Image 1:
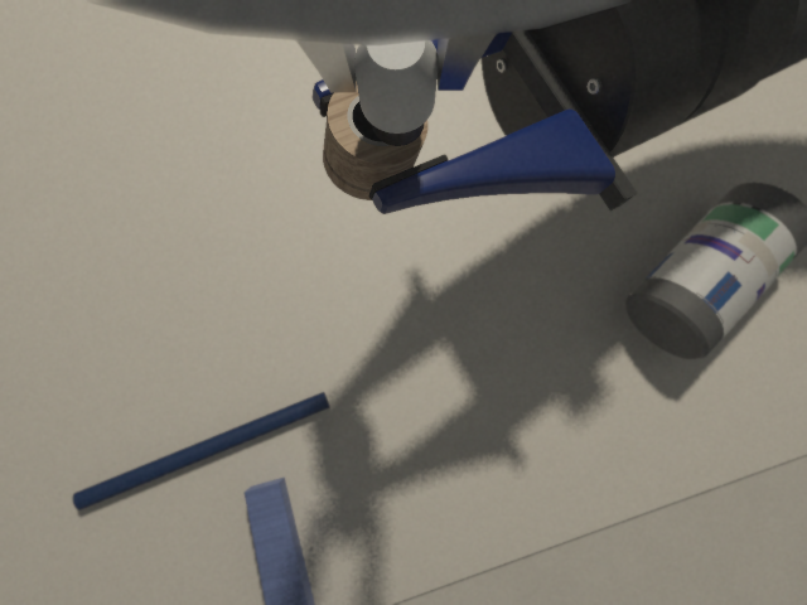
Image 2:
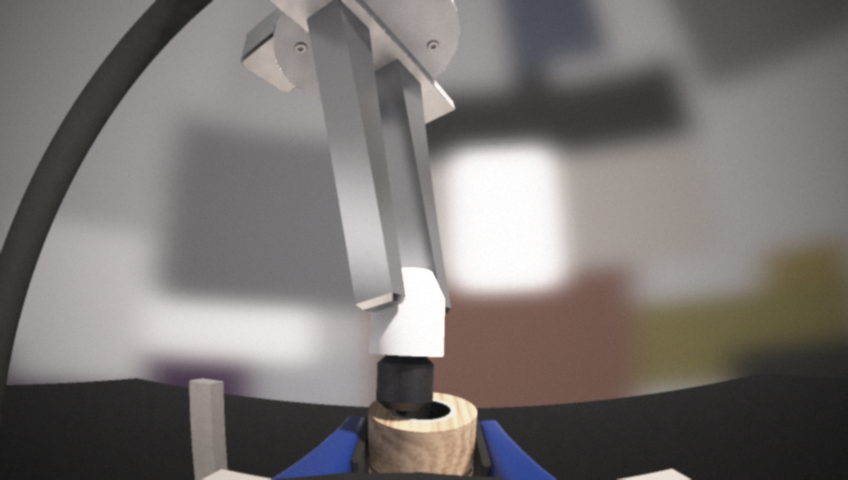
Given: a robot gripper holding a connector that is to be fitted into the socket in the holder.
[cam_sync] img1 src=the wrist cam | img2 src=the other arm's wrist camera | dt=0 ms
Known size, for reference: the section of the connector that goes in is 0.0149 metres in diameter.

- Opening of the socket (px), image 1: (378, 118)
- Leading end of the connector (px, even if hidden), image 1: (398, 125)
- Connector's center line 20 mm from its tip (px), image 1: (397, 85)
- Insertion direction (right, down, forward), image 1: [-0.20, 0.28, 0.94]
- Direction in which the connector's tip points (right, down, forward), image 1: [0.00, 0.16, 0.99]
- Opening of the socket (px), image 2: (422, 409)
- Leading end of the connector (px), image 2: (404, 408)
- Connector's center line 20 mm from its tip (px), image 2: (406, 332)
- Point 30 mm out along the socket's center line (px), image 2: (426, 299)
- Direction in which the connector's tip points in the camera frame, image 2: [-0.03, 0.97, -0.26]
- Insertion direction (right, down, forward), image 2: [-0.03, 1.00, -0.02]
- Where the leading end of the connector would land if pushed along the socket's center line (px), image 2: (404, 413)
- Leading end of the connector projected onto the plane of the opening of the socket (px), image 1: (397, 128)
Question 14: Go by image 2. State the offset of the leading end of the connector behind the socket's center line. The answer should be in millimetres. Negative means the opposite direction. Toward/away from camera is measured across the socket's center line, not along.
-3.3
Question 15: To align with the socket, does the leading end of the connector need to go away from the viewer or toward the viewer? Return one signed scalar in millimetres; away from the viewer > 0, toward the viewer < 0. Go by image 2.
3.3
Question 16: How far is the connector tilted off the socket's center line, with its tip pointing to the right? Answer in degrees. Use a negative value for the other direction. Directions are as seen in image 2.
0
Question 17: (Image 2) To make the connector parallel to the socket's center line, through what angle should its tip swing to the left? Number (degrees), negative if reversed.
0
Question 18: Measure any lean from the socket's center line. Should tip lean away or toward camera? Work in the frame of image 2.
away
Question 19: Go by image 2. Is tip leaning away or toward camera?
toward
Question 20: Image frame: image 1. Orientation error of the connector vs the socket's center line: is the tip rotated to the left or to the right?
Right
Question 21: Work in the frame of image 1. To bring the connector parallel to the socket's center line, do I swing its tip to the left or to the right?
Left
